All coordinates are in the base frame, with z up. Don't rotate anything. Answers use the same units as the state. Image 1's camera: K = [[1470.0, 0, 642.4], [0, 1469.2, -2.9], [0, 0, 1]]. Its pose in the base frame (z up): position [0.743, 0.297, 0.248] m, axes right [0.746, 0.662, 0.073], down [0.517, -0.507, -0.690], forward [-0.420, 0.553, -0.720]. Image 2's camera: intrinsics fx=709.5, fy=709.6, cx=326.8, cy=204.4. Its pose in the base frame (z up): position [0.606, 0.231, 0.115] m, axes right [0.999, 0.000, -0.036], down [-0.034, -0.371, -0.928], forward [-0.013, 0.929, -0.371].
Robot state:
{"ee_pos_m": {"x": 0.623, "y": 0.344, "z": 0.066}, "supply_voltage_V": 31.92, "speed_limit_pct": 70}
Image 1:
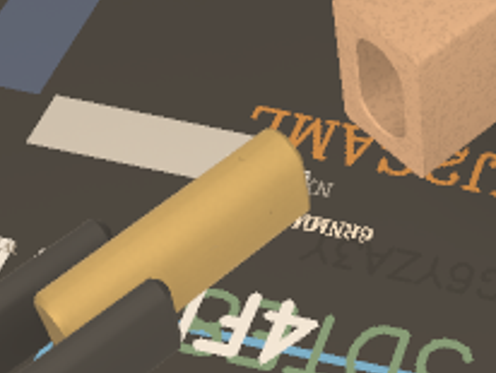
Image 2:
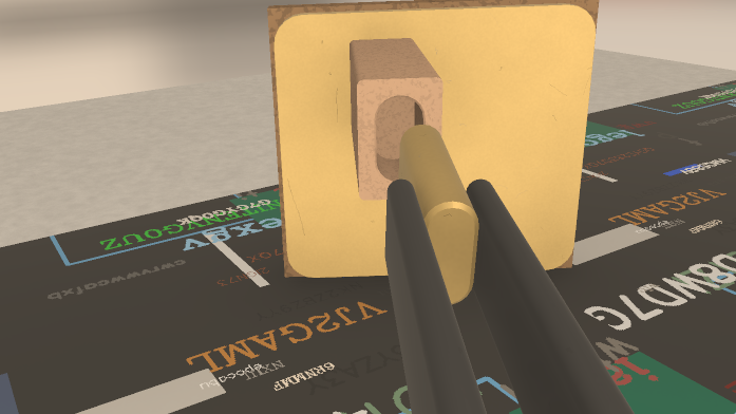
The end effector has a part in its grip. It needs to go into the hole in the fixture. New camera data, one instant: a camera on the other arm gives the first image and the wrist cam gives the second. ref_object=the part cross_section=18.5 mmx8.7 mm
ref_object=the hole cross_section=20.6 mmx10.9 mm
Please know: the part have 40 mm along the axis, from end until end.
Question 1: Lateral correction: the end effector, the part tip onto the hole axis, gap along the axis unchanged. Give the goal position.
{"x": 0.621, "y": 0.344, "z": 0.066}

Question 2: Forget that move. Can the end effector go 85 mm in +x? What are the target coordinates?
{"x": 0.708, "y": 0.344, "z": 0.066}
